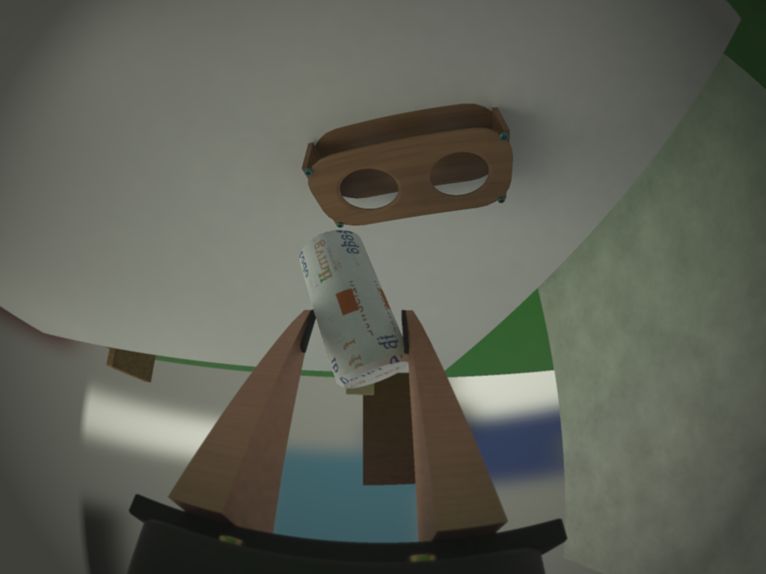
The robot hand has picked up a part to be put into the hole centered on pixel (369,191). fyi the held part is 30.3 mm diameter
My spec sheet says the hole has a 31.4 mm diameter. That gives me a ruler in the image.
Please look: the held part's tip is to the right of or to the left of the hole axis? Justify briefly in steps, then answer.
Leading end at (330, 249), hole at (369, 191)
Gap along the axis ≈ 37.6 mm
Pushed straight in, it lands at (336, 191)
Its miss has a component of 32.4 px left
Scale that way ≈ 1.87 px/mm
Offset = 32.4 / 1.87 = 17.3 mm
Final answer: Left
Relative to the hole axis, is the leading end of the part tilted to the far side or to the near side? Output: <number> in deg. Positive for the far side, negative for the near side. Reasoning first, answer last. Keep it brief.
If it were straight, the part would be seen about 56° from end-on
It's seen about 54° from end-on
Its rear end leans 56 - 54 = 2° to the near side, so its leading end points to the far side
Final answer: 2
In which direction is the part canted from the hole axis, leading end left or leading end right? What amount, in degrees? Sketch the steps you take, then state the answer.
Leading end at (330, 249)
50 mm back along its center line: (365, 347)
If it were straight, that would be at (321, 354)
The difference has a component of 43.3 px right
At about 2.53 px/mm, that's 43.3 / 2.53 = 17.1 mm
Its rear end leans asin(17.1 / 50) = 20° that way, so its leading end points left
Final answer: 20 degrees left
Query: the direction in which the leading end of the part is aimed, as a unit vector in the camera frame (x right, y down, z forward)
[-0.35, -0.83, 0.44]
